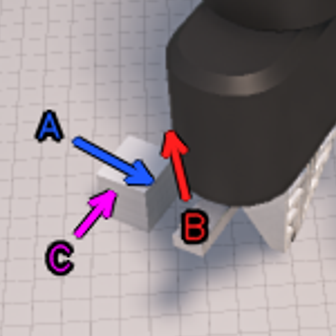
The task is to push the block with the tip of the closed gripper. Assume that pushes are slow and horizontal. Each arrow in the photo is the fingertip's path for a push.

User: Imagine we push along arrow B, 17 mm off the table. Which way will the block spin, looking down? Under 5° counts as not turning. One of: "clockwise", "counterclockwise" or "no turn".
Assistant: counterclockwise
